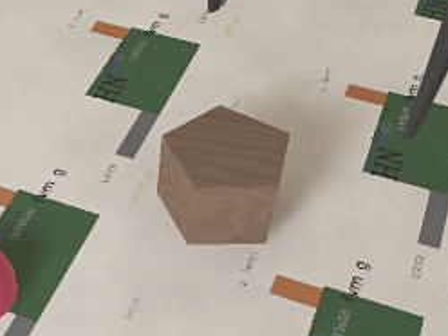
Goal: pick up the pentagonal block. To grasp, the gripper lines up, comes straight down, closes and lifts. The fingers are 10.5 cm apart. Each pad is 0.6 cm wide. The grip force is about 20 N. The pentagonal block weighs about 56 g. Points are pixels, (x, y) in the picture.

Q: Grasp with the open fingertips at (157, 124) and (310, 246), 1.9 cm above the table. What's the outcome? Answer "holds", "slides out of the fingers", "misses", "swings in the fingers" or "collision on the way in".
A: holds
